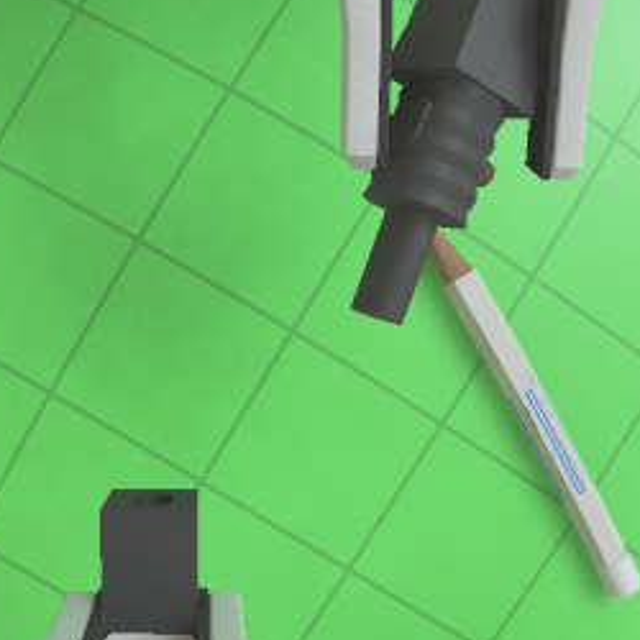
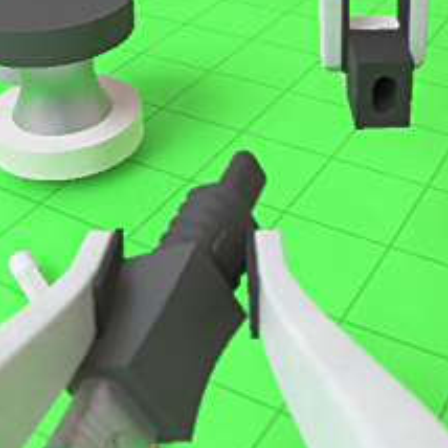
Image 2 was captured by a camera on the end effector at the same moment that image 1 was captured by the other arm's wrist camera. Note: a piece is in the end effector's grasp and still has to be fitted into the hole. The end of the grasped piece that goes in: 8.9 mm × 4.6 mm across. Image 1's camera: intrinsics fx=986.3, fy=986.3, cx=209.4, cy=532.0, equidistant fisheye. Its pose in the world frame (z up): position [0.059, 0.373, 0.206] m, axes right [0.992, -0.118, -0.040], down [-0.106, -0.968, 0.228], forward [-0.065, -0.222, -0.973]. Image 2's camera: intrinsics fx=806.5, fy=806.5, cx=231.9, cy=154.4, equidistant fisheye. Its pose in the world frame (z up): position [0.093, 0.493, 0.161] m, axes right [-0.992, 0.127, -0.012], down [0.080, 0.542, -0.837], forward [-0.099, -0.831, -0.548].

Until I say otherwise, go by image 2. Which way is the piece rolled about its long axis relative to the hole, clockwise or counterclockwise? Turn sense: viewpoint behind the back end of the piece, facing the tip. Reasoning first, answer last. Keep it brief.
Across its tip, its midline runs from (239, 150) to (261, 185)
Matched to the hole, that would run from (249, 149) to (251, 185)
So it's rolled about 28° counterclockwise
Answer: Counterclockwise

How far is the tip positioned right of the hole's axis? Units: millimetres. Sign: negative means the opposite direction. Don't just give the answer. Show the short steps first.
Tip at (250, 168), hole at (384, 96)
Gap along the axis ≈ 24.2 mm
Pushed straight in, it lands at (247, 101)
Its miss has a component of 135.9 px left
Scale that way ≈ 4.72 px/mm
Offset = 135.9 / 4.72 = 28.8 mm
Answer: -28.8

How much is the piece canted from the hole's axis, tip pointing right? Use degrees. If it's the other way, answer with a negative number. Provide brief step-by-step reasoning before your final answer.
Tip at (250, 168)
50 mm back along its center line: (142, 369)
If it were straight, that would be at (260, 376)
The difference has a component of 117.0 px left
At about 6.98 px/mm, that's 117.0 / 6.98 = 16.8 mm
Its back end leans asin(16.8 / 50) = 20° that way, so its tip points right
Answer: 20

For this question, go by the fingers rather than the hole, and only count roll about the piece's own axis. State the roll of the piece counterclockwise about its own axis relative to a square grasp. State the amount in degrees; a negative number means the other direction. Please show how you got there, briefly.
Across its tip, its midline runs from (239, 150) to (261, 185)
Square in the fingers, that would run from (251, 150) to (250, 185)
So it's rolled about 31° counterclockwise
Answer: 31
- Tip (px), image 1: (375, 316)
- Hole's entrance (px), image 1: (151, 499)
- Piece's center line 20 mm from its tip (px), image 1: (426, 177)
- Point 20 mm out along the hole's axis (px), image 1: (150, 347)
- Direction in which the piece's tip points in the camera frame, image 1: [-0.34, 0.92, 0.18]
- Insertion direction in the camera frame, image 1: [0.00, 0.98, 0.21]
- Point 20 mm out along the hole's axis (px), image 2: (401, 148)
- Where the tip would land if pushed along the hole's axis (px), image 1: (371, 499)
